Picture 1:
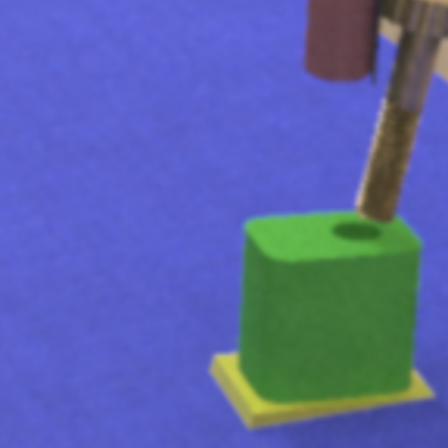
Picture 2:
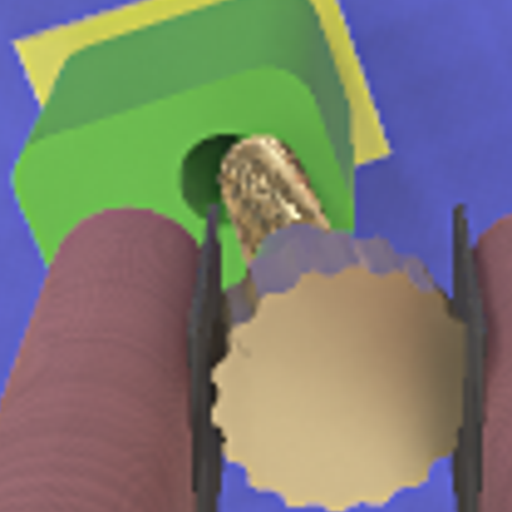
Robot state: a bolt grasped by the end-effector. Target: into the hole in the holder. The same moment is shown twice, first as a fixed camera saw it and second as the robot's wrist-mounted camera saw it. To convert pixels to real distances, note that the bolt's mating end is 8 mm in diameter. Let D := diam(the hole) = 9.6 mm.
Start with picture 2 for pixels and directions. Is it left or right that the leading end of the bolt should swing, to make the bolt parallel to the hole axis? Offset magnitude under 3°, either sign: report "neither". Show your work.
Leading end at (260, 173)
30 mm back along its center line: (309, 300)
If it were straight, that would be at (244, 315)
The difference has a component of 63.0 px right
At about 12.63 px/mm, that's 63.0 / 12.63 = 5.0 mm
Its back end leans asin(5.0 / 30) = 10° that way, so its leading end points left
Answer: Right
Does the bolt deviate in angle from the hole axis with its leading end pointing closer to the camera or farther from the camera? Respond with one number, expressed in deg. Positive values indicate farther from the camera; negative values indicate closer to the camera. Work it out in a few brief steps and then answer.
Leading end at (260, 173)
30 mm back along its center line: (309, 300)
If it were straight, that would be at (244, 315)
The difference has a component of 20.4 px closer to the camera
At about 11.46 px/mm, that's 20.4 / 11.46 = 1.8 mm
Its back end leans asin(1.8 / 30) = 3° that way, so its leading end points farther from the camera
Answer: 3
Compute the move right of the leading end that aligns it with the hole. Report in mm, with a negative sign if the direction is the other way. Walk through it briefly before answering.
Leading end at (260, 173), hole at (227, 180)
Gap along the axis ≈ 2.7 mm
Pushed straight in, it lands at (261, 163)
Its miss has a component of 30.7 px right
Scale that way ≈ 10.3 px/mm
Offset = 30.7 / 10.3 = 3.0 mm
Answer: -3.0
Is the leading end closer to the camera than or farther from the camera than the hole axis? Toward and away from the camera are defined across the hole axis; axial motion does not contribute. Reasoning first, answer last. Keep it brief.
Picture 2: leading end at (260, 173), hole at (227, 180)
Picture 1: leading end at (374, 215), hole at (356, 231)
Let g be the gap along the axis, d the offset away from picture 2's camera, and s the offset to the right in picture 2
s ≈ 3.0 mm
In picture 2 it looks -1.1 mm out along the axis: 0.38 g + 0.93 d - 0.02 s = -1.1
In picture 1 it looks 3.2 mm out along the axis: 0.92 g - 0.38 d - 0.05 s = 3.2
Solving: g = 2.7 mm, d = -2.2 mm
Answer: Closer
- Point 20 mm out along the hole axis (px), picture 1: (363, 132)
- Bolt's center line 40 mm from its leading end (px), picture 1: (425, 17)
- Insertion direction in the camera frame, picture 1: [-0.08, 0.92, 0.39]
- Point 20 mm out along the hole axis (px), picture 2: (214, 267)
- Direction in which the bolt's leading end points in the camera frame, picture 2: [-0.17, -0.35, 0.92]
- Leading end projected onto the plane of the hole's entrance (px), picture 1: (373, 228)
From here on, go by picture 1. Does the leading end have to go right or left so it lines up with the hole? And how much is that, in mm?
Left, 3.2 mm
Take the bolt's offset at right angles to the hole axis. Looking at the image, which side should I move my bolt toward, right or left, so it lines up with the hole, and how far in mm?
Left, 3.2 mm
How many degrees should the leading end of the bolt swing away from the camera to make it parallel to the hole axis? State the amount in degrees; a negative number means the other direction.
2
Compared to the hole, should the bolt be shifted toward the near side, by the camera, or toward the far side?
Toward the near side, 1.9 mm.
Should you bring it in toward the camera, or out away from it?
In toward the camera
